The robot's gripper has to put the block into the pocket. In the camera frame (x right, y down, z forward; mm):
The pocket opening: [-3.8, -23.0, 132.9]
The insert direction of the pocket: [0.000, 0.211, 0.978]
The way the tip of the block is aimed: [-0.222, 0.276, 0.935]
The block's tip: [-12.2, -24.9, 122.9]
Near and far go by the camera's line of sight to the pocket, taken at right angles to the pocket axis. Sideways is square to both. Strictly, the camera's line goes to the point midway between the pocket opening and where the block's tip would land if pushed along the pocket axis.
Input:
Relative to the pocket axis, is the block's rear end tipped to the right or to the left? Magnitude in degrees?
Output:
Right, 13°

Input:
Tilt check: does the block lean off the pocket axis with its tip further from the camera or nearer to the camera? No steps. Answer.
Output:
Nearer

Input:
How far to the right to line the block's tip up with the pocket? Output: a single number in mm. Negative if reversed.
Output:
8.3
